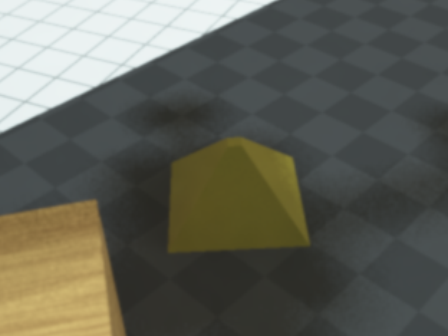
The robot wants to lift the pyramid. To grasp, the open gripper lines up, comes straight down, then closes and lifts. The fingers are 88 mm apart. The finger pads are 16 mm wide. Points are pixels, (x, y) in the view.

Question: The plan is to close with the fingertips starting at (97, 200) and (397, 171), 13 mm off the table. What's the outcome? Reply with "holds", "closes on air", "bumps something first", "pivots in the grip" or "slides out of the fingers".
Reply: slides out of the fingers
